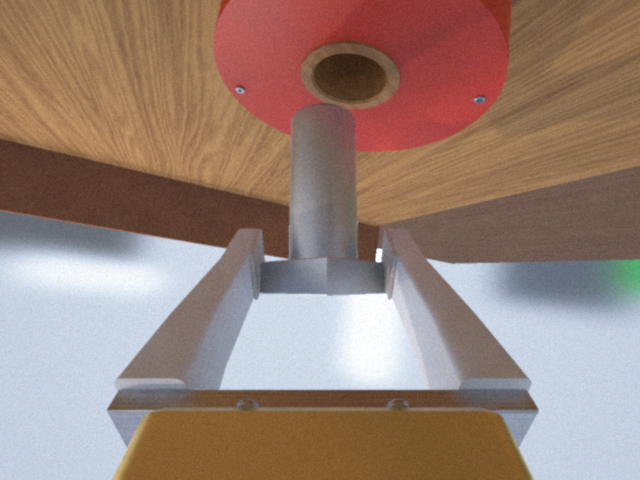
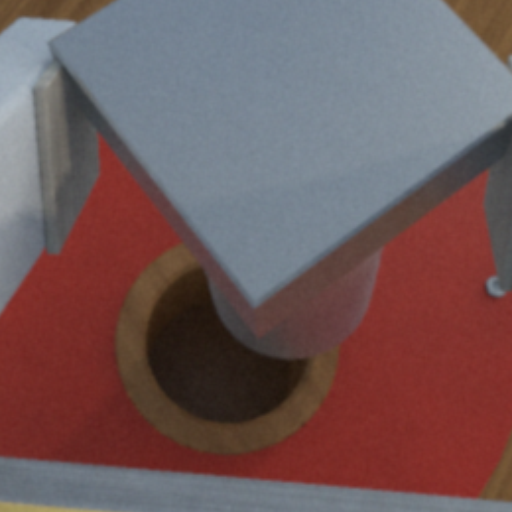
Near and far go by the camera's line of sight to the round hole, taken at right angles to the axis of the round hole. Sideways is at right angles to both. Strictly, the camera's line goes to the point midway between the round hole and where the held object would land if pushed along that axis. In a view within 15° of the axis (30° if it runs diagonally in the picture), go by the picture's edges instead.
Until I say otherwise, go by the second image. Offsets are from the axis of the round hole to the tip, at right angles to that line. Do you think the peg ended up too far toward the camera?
No
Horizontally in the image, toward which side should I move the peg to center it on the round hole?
The left.
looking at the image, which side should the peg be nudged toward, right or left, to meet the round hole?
left
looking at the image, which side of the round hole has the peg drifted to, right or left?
right
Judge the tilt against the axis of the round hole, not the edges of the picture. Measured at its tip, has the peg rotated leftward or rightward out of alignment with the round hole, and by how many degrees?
Rightward, 8°
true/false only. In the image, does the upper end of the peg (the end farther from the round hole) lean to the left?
true
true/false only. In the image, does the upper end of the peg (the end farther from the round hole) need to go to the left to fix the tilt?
false
